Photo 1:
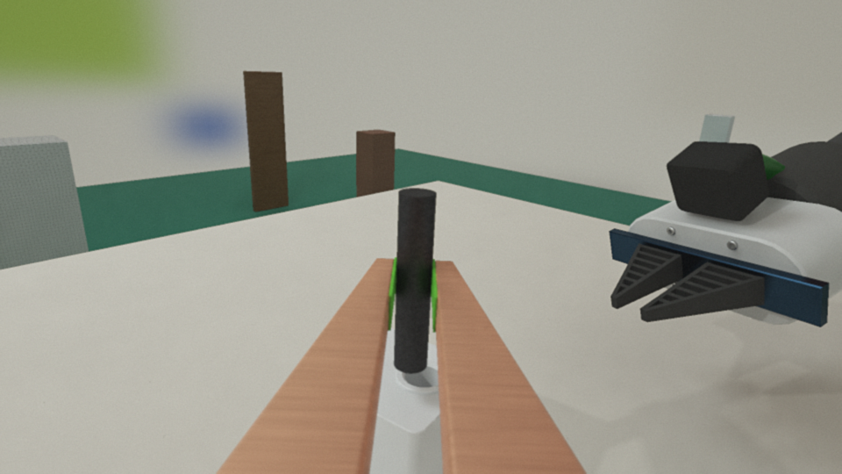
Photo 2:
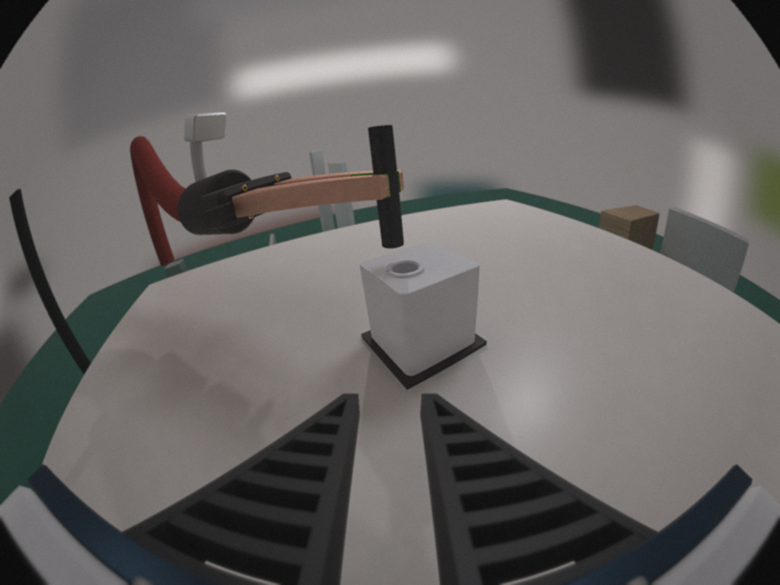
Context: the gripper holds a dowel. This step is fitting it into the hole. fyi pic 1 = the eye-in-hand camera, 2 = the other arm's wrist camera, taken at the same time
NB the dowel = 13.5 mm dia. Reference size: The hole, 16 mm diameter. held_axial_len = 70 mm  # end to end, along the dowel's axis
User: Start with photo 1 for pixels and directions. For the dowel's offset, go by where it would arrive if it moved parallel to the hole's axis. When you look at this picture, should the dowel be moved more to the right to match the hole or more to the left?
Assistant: right
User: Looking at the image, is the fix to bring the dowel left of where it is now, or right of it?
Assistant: The fix is to bring it right.
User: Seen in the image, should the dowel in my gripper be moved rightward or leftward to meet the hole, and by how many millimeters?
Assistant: Rightward, 5.4 mm
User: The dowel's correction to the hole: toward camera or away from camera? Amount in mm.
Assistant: Away from camera, 9.3 mm.
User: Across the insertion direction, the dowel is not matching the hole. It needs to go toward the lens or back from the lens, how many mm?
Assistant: Back from the lens, 9.3 mm.
